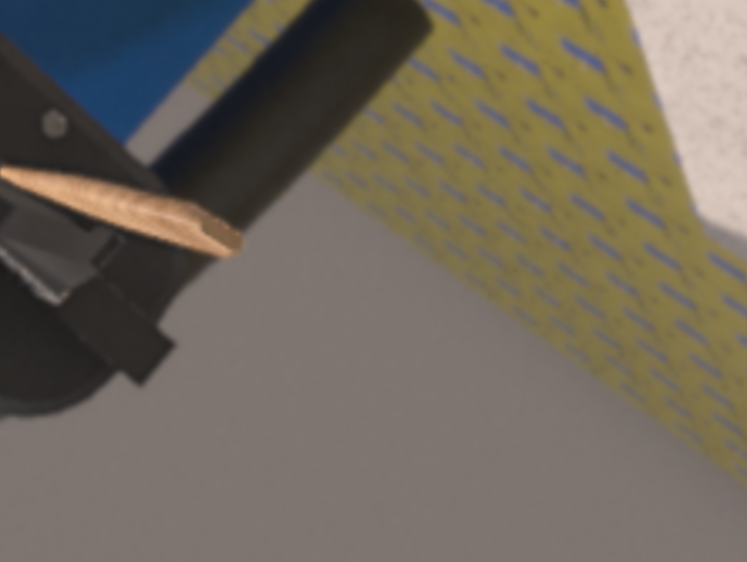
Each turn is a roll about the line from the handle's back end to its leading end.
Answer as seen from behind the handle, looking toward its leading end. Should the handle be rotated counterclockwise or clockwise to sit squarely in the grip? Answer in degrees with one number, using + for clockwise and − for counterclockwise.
-11
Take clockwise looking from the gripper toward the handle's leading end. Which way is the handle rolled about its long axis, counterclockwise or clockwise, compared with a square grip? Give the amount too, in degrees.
11° clockwise
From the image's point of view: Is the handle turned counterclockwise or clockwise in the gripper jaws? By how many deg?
11° counterclockwise
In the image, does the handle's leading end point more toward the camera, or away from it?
Toward
